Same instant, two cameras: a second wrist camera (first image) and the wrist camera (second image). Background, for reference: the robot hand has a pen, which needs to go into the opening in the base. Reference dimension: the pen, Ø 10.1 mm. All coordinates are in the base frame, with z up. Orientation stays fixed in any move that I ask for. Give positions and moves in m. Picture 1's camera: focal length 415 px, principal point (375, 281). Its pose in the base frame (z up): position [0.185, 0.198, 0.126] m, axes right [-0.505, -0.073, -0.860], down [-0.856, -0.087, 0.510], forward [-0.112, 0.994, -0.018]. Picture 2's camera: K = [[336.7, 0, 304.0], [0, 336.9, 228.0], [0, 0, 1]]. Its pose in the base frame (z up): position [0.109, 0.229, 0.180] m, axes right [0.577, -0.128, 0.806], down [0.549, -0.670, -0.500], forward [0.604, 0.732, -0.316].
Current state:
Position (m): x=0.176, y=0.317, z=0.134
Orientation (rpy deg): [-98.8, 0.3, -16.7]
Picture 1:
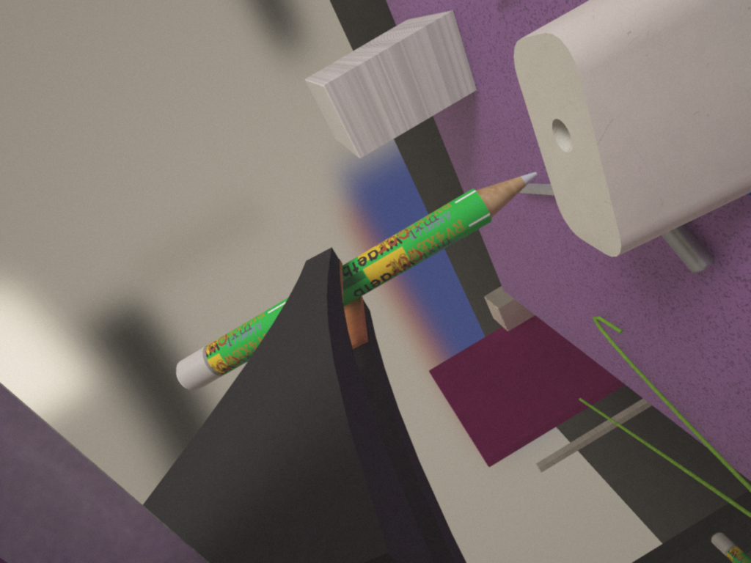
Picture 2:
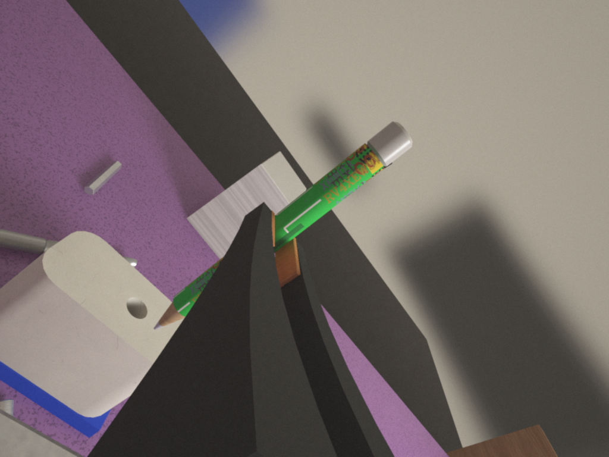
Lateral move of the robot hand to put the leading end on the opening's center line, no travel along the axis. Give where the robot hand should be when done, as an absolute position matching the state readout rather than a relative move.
x=0.181, y=0.344, z=0.130
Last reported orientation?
[-98.8, 0.3, -16.7]
